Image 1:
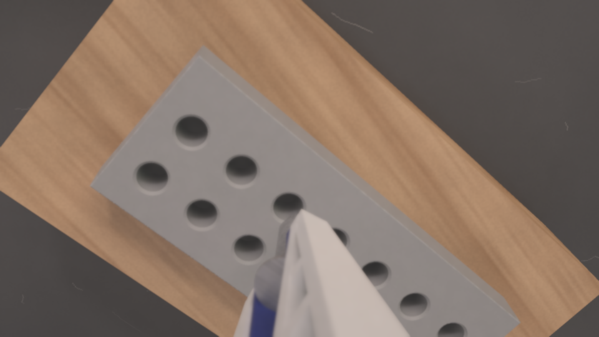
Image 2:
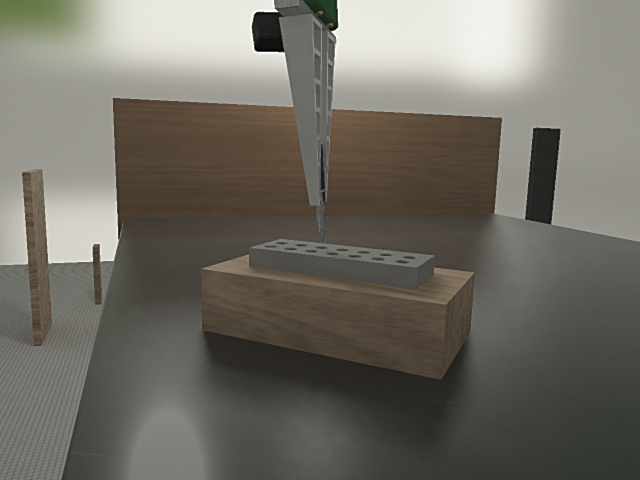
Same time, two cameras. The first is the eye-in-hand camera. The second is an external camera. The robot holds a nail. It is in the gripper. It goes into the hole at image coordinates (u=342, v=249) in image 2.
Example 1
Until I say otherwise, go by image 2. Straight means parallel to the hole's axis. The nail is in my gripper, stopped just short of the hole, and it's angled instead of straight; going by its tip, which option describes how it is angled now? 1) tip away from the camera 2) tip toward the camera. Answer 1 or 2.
2
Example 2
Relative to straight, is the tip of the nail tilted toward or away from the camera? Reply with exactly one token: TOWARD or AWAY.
TOWARD
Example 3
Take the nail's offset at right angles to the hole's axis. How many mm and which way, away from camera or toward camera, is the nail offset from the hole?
6.8 mm away from the camera.
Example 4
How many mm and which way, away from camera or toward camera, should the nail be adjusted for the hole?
6.8 mm toward the camera.
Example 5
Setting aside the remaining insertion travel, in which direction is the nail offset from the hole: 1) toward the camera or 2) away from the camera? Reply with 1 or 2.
2
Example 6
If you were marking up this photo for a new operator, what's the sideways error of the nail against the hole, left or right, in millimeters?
Left, 14.2 mm
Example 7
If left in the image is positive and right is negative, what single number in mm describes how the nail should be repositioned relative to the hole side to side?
-14.2 mm
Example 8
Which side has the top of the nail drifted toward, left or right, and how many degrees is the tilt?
Left, 6.5°
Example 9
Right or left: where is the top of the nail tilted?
left
